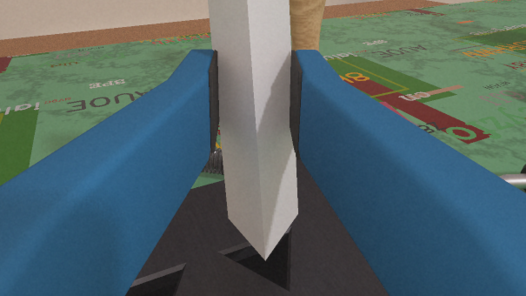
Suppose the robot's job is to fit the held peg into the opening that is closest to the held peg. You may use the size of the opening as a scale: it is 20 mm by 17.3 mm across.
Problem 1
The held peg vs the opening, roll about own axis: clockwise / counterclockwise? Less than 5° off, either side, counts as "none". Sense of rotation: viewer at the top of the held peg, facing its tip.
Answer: Clockwise
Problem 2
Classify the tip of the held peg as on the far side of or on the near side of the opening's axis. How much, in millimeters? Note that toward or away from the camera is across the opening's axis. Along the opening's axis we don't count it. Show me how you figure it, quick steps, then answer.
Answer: Tip at (263, 230), opening at (266, 254)
Gap along the axis ≈ 6.9 mm
Pushed straight in, it lands at (264, 251)
Its miss has a component of 2.8 px to the far side
Scale that way ≈ 2.77 px/mm
Offset = 2.8 / 2.77 = 1.0 mm
Answer: Far side, 1.0 mm
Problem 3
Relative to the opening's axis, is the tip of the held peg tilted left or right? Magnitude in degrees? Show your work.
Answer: Tip at (263, 230)
50 mm back along its center line: (251, 47)
If it were straight, that would be at (259, 49)
The difference has a component of 8.5 px left
At about 4.3 px/mm, that's 8.5 / 4.3 = 2.0 mm
Its top leans asin(2.0 / 50) = 2° that way, so its tip points right
Answer: Right, 2°
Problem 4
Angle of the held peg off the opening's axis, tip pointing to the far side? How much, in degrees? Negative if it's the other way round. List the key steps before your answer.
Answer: If it were straight, the held peg would be seen about 50° from end-on
It's seen about 52° from end-on
Its top leans 52 - 50 = 2° to the far side, so its tip points to the near side
Answer: -2
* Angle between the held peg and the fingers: 94°
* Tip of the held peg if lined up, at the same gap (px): (265, 233)
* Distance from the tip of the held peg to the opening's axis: 1.1 mm
